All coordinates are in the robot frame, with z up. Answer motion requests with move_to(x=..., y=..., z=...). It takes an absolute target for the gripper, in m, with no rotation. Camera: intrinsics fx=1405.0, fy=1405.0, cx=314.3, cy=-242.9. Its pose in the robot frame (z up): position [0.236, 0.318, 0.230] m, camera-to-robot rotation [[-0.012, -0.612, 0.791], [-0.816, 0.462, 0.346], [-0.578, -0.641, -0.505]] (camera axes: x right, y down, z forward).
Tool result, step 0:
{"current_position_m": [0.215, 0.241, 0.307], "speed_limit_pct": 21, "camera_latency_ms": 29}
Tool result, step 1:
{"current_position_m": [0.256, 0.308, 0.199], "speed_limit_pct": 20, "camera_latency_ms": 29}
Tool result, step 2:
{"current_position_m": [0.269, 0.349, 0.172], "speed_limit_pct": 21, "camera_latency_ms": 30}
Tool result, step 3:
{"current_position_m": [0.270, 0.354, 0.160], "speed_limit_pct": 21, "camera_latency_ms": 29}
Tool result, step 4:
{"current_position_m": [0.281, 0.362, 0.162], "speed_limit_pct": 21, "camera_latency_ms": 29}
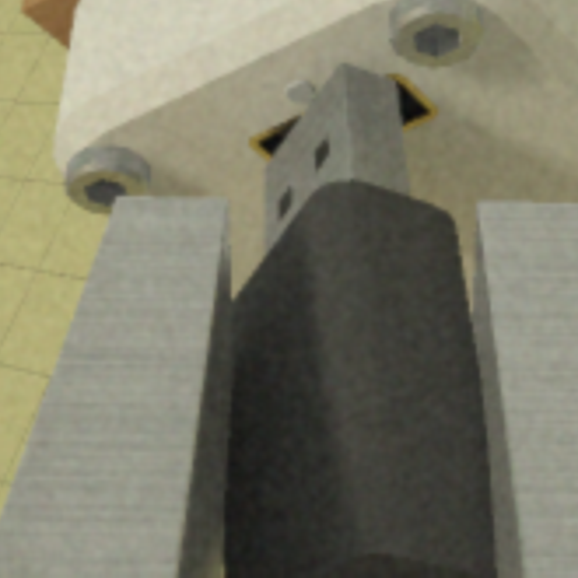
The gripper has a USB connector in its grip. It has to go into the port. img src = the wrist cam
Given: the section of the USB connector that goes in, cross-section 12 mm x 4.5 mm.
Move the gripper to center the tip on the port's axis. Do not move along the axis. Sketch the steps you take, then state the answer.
Now at [0.281, 0.362, 0.162]
Move by [0.000, 0.000, -0.002]
x: 0.281 + 0.000 = 0.281
y: 0.362 + 0.000 = 0.362
z: 0.162 - 0.002 = 0.160
Final answer: move_to(x=0.281, y=0.362, z=0.160)
